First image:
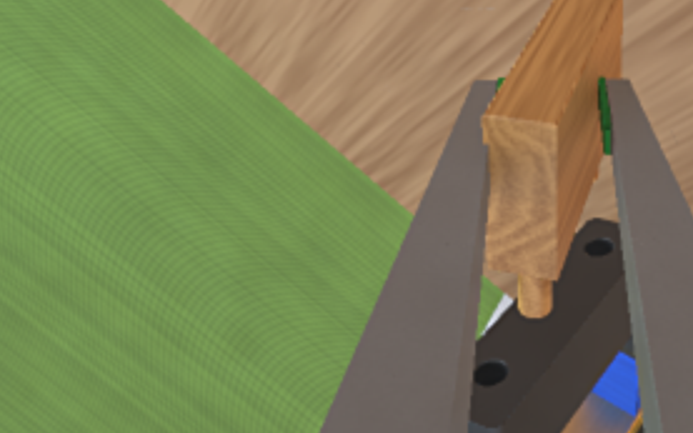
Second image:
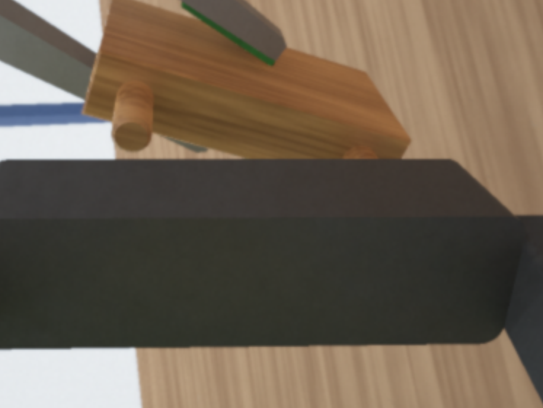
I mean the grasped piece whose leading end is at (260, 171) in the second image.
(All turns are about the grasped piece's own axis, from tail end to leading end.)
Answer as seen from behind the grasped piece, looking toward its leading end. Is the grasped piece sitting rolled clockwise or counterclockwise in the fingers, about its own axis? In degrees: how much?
clockwise, 15 deg
